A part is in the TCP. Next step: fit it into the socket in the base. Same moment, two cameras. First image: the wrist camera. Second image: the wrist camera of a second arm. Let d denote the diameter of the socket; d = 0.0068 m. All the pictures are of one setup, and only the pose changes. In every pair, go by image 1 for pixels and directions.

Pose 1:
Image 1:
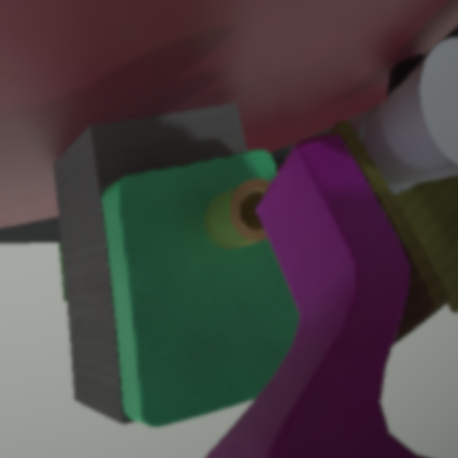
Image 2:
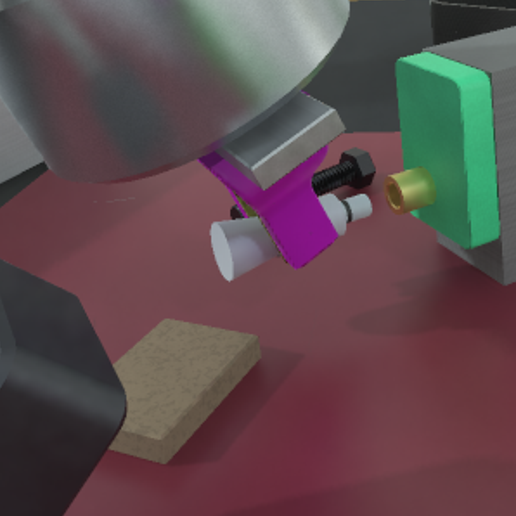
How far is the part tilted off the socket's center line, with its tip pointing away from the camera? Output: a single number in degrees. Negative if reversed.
0
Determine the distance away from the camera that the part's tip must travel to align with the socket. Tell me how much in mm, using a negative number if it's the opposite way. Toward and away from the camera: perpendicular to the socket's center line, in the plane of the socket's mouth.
0
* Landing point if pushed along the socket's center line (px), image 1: [258, 209]

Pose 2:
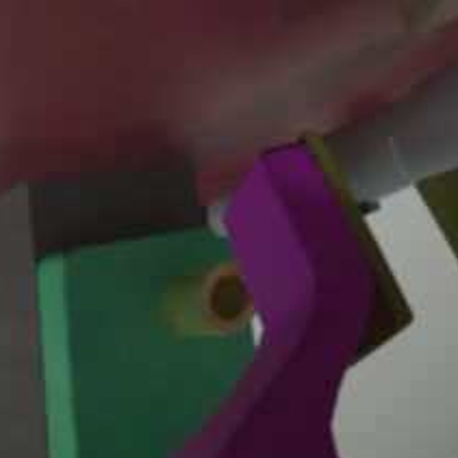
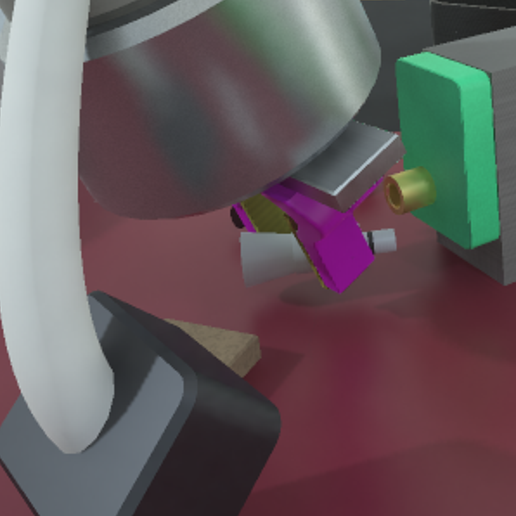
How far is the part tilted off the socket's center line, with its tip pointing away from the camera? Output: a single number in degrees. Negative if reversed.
-24
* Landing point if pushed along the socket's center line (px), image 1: [213, 218]

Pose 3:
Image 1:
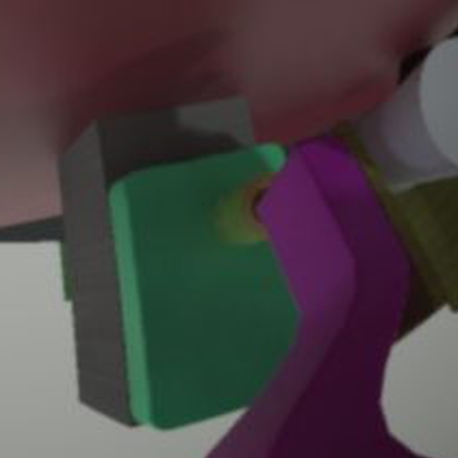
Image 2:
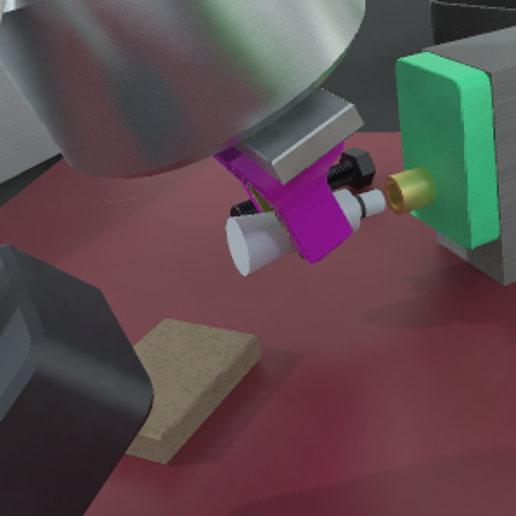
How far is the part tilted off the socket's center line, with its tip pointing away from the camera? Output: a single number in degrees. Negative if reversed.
0
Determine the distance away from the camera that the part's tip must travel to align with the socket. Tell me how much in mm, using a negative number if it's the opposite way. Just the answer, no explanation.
0
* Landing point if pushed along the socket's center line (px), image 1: [270, 204]
